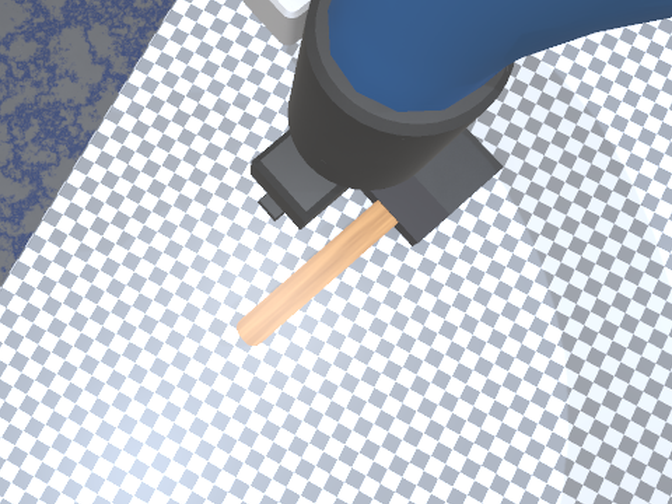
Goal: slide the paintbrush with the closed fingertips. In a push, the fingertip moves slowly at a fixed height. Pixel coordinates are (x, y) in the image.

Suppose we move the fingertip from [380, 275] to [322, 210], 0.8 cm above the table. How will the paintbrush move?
It slides, and turns clockwise by about 25° (seen from above).
